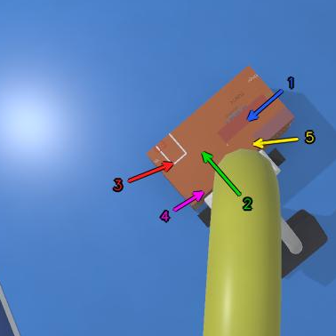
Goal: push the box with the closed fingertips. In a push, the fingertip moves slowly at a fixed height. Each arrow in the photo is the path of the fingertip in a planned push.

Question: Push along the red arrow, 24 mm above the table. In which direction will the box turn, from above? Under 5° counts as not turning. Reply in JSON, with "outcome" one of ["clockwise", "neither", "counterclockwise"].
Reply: {"outcome": "neither"}
